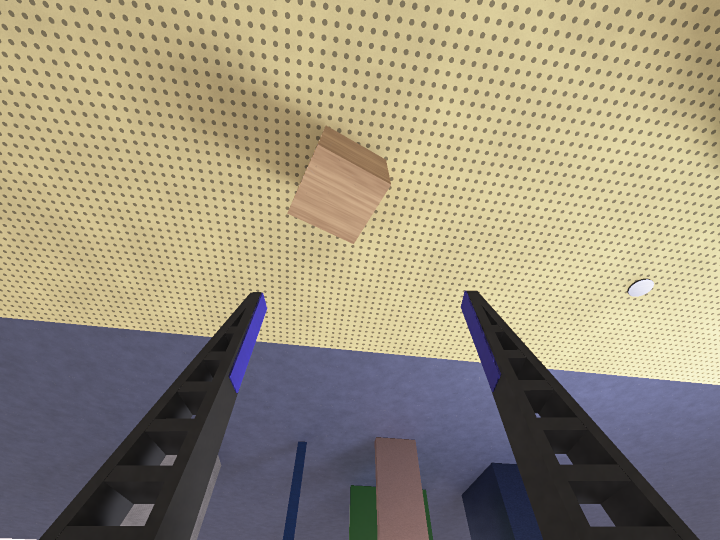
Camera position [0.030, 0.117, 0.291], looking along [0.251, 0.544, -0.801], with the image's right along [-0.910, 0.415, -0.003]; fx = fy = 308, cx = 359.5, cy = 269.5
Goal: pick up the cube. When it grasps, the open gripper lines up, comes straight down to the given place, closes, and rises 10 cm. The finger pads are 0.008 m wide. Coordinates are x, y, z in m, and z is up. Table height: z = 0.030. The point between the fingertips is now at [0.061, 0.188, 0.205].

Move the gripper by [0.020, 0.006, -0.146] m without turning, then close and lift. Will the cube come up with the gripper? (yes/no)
yes

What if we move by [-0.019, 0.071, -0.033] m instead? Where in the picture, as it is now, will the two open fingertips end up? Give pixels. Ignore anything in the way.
[379, 335] and [509, 334]

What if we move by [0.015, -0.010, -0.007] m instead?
[223, 281] and [413, 280]
